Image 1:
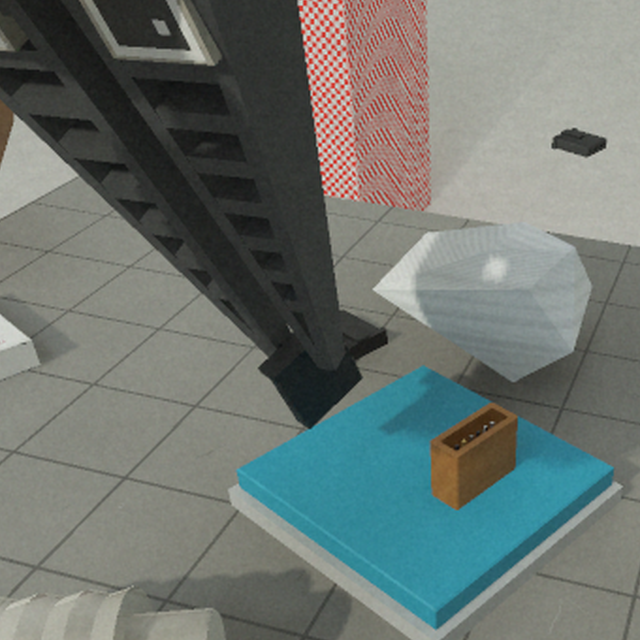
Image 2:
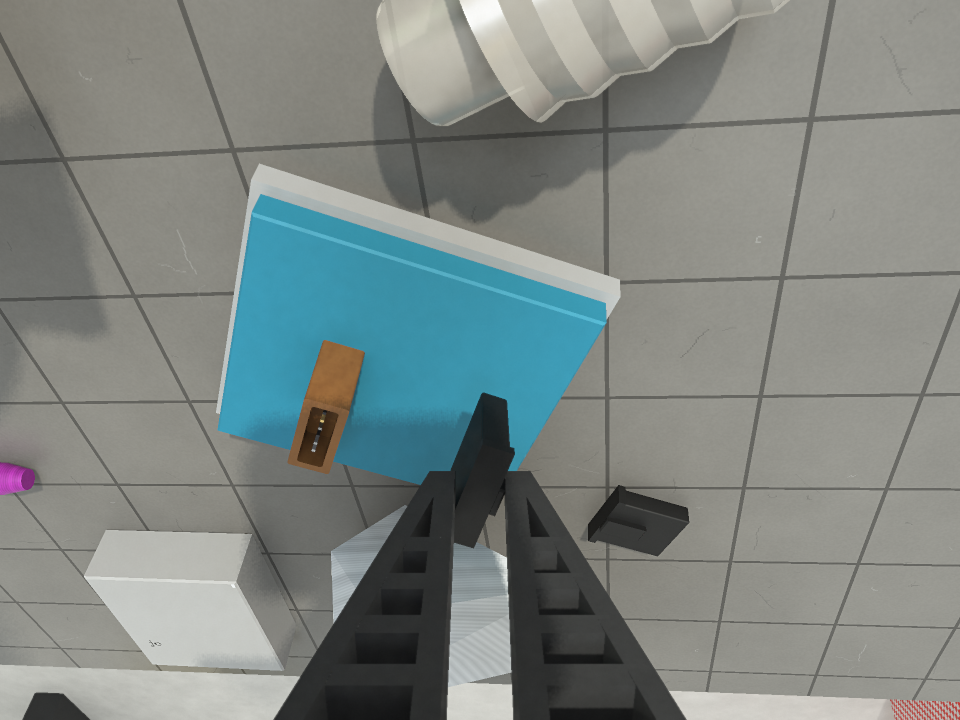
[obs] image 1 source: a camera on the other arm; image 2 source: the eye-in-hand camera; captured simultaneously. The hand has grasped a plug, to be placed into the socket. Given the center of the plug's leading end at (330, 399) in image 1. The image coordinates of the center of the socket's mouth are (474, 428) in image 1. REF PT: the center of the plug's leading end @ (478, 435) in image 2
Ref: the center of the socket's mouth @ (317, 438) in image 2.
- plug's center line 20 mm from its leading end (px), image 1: (298, 343)
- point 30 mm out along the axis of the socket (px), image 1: (476, 317)
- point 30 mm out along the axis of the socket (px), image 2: (278, 570)
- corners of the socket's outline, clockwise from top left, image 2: (311, 406), (339, 413), (321, 467), (296, 460)
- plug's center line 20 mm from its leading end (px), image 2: (478, 497)
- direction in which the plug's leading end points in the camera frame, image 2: [0.00, -0.42, 0.91]
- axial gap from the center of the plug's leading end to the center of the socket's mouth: 4.8 mm
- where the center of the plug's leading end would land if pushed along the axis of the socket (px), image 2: (480, 416)
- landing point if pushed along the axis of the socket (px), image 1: (332, 415)

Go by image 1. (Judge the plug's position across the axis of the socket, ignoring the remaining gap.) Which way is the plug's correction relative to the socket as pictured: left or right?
Right

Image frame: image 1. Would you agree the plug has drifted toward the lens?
No

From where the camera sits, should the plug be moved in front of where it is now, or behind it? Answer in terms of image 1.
in front

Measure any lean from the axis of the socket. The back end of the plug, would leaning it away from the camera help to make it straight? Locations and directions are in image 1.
Yes

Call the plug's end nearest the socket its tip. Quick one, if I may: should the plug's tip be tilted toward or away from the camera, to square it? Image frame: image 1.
Toward

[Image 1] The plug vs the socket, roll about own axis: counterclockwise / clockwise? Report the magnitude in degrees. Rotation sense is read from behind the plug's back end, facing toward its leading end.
clockwise, 1°

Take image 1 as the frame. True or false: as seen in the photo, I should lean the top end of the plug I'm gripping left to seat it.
False

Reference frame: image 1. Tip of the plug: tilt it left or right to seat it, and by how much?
Left by 14°

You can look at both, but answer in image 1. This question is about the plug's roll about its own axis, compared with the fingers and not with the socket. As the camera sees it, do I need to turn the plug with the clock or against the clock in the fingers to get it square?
against

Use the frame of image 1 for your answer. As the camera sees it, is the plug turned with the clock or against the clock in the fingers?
with
